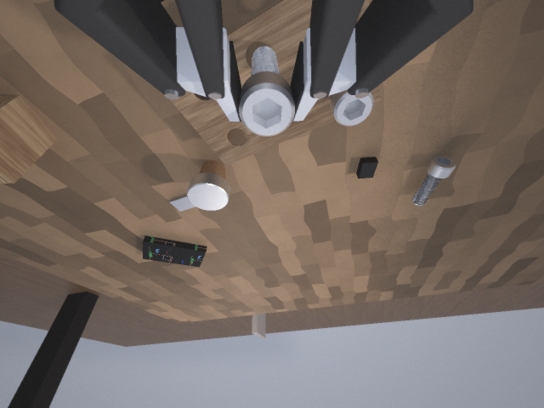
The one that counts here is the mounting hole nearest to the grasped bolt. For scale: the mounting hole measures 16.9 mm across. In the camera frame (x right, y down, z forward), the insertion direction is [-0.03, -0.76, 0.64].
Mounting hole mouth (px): (258, 57)
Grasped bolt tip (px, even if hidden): (264, 60)
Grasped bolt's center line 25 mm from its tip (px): (265, 75)
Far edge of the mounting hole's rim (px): (258, 71)
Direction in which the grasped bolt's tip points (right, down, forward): [-0.04, -0.76, 0.65]
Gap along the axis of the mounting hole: 5.4 mm
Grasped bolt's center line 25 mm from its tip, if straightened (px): (264, 76)
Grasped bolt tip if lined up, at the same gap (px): (258, 60)
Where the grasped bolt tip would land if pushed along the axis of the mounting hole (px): (264, 57)
